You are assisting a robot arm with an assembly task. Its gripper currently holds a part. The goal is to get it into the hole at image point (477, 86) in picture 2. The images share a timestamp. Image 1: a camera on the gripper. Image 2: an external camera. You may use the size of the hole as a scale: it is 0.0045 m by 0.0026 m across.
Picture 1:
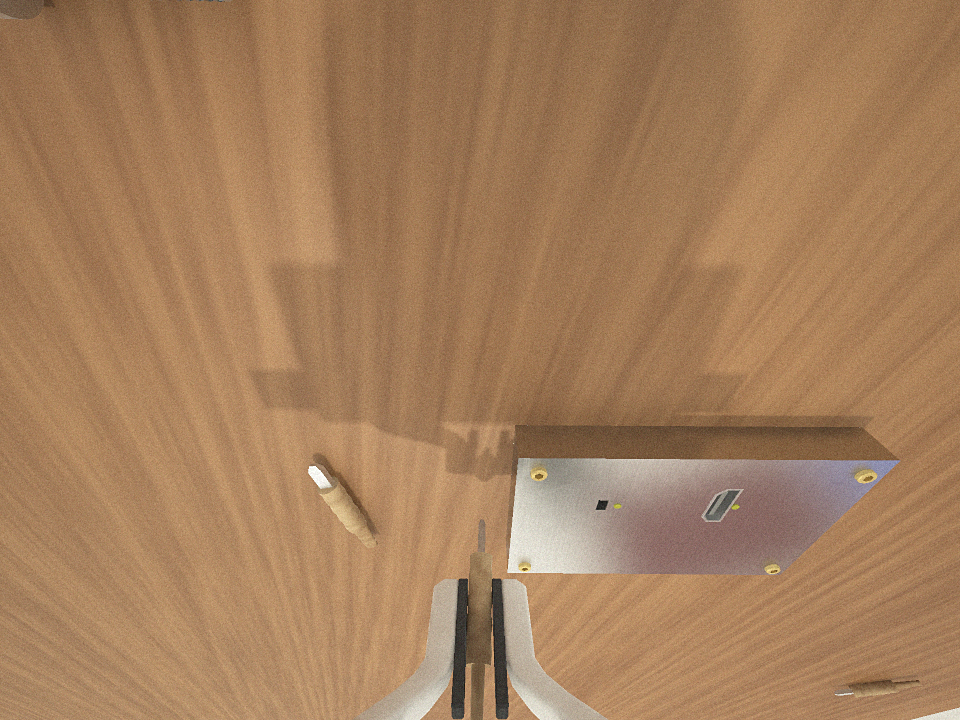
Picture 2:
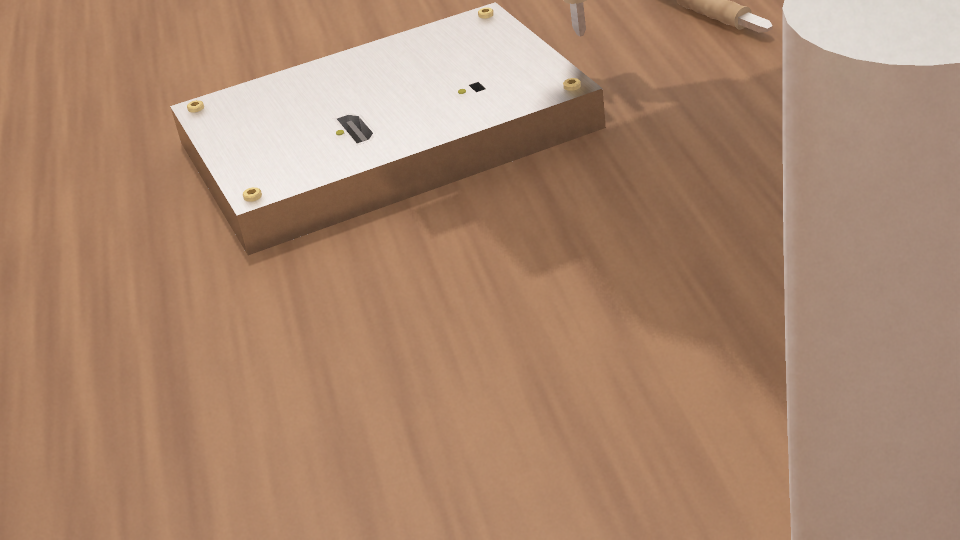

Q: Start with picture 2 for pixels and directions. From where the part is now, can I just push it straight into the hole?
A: Not yet. Swing the part's tail end 6° nearer to the camera, pivoting on its leading end. Shift the part 28 mm to the left and 21 mm nearer to the camera. Then guide it straight in.
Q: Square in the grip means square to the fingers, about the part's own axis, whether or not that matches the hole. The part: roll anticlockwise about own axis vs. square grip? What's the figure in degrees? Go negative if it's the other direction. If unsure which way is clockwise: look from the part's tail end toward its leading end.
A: -1
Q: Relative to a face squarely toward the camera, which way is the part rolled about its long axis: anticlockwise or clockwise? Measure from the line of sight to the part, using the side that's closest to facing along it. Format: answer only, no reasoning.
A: Anticlockwise
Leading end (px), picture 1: (482, 520)
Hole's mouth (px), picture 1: (602, 505)
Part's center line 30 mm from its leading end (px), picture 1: (478, 649)
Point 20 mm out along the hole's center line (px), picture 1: (624, 582)
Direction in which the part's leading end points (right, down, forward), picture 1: [0.03, -0.66, 0.75]
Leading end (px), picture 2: (580, 35)
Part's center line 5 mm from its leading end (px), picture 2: (578, 17)
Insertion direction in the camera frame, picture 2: [0.12, 0.80, 0.59]
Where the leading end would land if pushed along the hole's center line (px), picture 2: (580, 36)
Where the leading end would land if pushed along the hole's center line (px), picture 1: (482, 519)
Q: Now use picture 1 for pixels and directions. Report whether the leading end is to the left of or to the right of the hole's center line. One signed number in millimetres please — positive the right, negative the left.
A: -34
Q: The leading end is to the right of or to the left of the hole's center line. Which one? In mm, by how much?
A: Left, 34 mm
